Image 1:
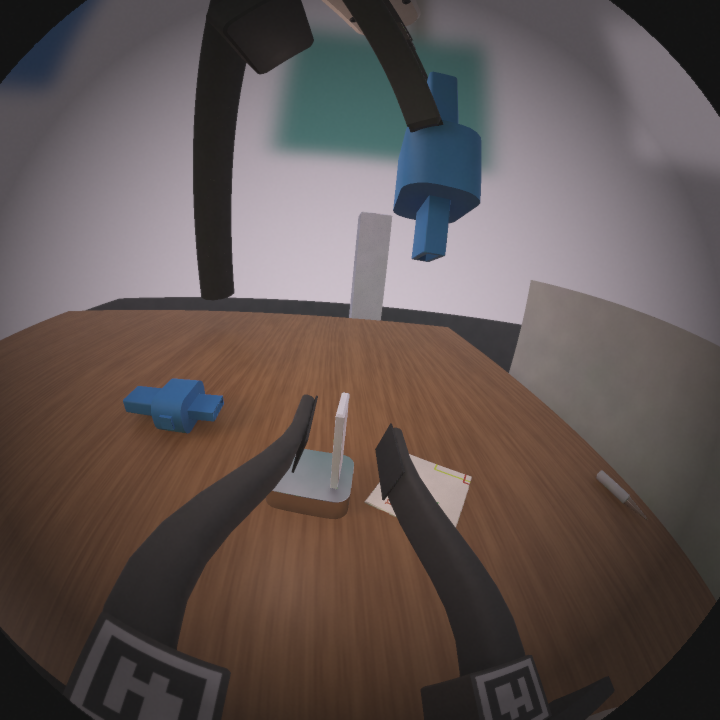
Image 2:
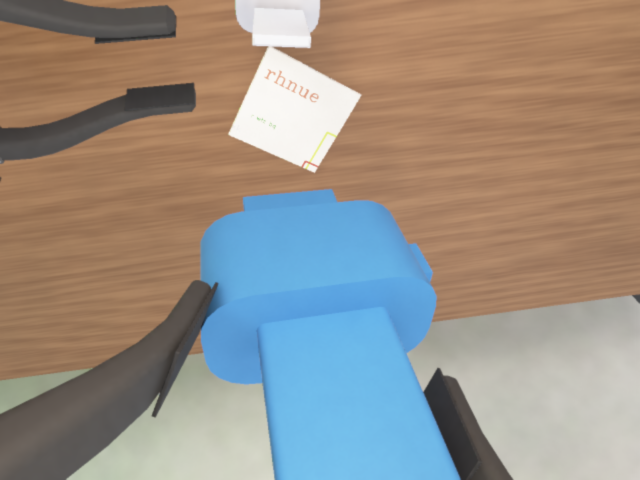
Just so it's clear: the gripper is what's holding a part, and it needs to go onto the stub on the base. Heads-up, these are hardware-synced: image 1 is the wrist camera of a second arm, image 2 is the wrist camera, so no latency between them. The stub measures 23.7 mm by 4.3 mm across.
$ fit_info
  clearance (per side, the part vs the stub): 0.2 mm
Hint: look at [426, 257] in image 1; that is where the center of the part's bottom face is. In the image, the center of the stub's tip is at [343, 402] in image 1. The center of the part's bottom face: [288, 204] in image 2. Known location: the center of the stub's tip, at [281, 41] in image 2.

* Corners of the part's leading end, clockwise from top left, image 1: [411, 259], [423, 252], [445, 256], [428, 262]
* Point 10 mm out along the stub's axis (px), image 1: [344, 385]
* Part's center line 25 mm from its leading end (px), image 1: [432, 203]
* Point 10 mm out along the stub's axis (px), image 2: [282, 48]
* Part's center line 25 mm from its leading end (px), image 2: [302, 255]
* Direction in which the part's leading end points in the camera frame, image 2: [-0.21, -0.63, 0.75]
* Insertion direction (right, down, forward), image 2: [-0.10, -0.62, 0.78]
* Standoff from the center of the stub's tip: 73.7 mm
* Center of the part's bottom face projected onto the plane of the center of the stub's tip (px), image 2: [281, 111]
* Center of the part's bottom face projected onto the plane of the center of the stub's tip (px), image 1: [401, 409]

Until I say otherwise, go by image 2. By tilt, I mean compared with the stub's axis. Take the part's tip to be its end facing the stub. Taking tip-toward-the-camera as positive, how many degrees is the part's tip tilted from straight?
2 degrees

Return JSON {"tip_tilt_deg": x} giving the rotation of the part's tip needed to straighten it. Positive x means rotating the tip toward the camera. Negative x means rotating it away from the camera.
{"tip_tilt_deg": -2}

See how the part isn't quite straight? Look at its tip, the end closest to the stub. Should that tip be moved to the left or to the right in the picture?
Right

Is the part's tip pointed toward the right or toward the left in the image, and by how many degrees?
Toward the left, 6°

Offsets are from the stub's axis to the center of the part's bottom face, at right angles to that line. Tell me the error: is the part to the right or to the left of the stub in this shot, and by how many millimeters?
To the left, 2.5 millimeters

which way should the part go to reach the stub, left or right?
right

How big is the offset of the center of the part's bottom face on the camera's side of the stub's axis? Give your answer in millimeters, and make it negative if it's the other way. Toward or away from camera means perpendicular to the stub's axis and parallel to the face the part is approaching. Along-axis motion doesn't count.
-29.3

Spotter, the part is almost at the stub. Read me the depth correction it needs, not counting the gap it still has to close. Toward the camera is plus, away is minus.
+29.3 mm

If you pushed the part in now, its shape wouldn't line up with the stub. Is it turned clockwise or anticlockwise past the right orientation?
It's turned anticlockwise past it.

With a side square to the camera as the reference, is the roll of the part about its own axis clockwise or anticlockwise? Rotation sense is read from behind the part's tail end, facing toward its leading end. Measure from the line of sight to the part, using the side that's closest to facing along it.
Clockwise

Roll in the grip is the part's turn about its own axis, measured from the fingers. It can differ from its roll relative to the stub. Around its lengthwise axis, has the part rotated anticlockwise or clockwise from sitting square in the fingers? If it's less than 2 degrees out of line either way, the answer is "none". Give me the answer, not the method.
Anticlockwise
